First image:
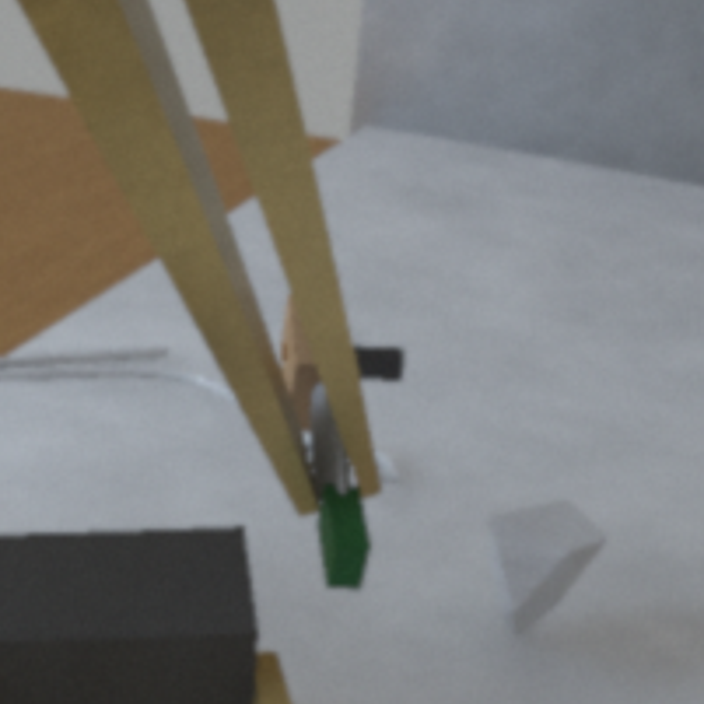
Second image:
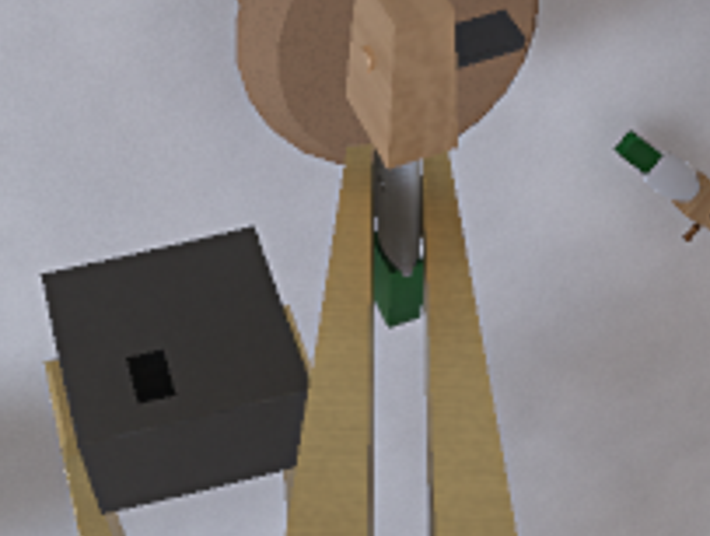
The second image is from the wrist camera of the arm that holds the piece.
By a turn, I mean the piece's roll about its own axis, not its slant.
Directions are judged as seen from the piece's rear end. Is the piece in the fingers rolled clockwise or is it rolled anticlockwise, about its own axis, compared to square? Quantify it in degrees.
23 deg anticlockwise
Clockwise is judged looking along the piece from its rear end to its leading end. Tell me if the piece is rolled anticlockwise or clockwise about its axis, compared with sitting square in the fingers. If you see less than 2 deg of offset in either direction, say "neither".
anticlockwise
